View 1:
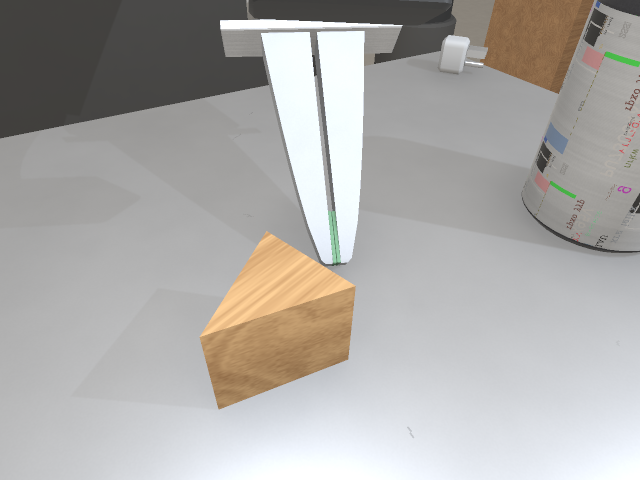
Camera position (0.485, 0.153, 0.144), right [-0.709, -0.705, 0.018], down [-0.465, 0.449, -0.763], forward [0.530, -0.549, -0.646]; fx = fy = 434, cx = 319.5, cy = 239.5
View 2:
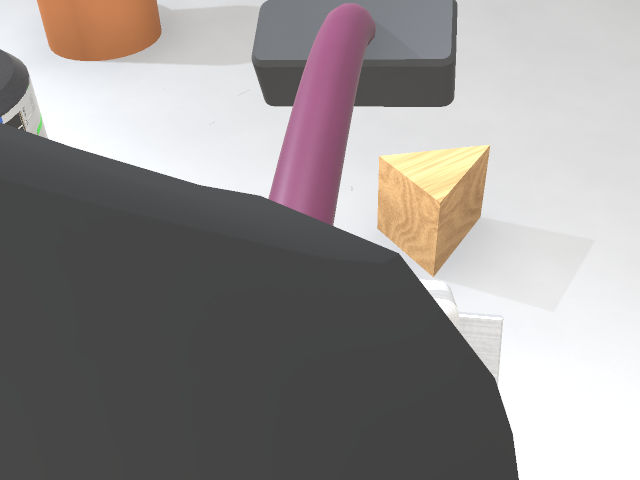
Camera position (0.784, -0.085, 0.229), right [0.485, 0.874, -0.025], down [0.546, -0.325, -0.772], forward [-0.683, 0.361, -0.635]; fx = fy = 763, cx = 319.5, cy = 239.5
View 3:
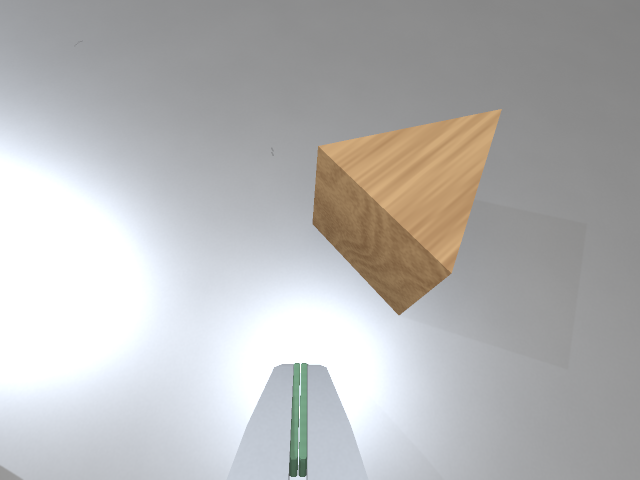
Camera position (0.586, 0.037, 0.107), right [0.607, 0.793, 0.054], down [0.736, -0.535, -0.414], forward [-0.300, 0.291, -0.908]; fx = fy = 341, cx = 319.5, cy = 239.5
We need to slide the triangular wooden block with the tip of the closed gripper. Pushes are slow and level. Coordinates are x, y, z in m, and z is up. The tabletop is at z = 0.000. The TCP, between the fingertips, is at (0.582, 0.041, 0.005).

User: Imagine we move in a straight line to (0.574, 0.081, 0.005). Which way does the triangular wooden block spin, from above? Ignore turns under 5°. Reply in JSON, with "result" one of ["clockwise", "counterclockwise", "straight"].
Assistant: {"result": "counterclockwise"}

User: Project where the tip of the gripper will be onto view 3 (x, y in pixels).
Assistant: (385, 271)

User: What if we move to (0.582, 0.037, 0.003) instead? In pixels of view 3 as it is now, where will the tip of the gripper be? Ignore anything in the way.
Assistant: (290, 380)

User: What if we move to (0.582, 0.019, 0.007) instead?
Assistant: (231, 426)

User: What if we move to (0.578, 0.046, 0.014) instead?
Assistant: (309, 344)

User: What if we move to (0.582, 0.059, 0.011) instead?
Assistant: (353, 327)
